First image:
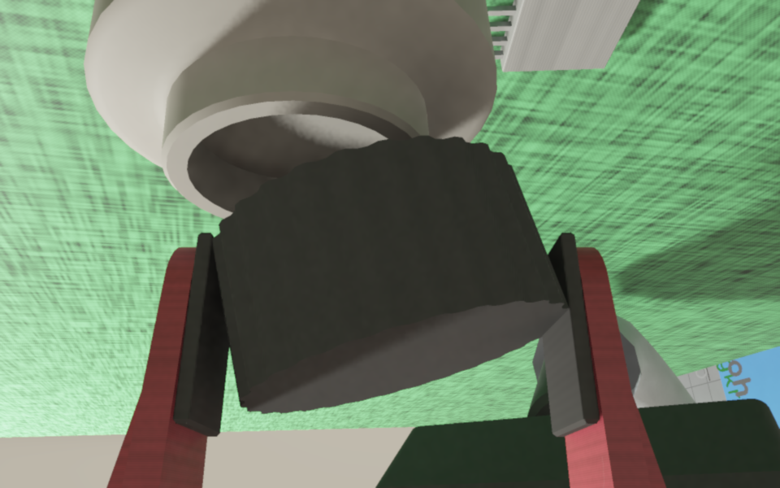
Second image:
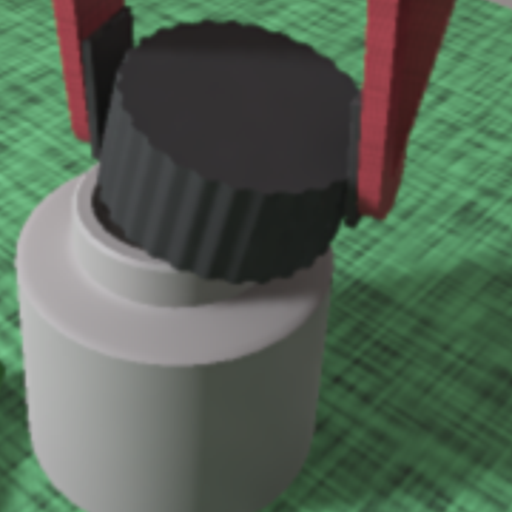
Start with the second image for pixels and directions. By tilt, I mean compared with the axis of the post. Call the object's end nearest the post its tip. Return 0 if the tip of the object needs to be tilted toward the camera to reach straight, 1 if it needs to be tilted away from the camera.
0

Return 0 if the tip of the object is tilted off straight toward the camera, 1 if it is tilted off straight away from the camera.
1

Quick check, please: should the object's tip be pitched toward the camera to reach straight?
Yes

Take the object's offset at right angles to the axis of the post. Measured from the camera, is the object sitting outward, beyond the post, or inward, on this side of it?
Inward

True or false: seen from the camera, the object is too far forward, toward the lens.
True

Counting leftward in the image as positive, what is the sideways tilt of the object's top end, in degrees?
-11°

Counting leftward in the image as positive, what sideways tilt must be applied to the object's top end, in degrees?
11°

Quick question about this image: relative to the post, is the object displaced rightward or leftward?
It's displaced rightward.

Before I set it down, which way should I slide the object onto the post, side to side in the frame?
Left
